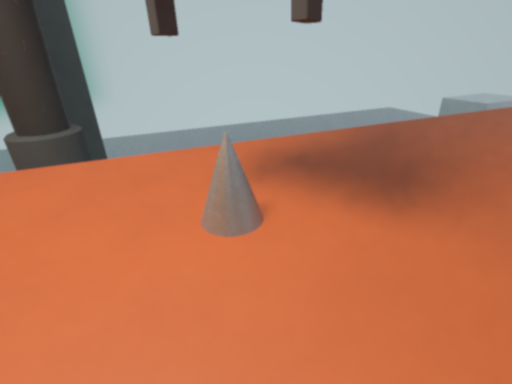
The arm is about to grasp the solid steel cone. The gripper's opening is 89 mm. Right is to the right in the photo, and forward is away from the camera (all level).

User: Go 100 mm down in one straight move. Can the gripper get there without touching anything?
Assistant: Yes.
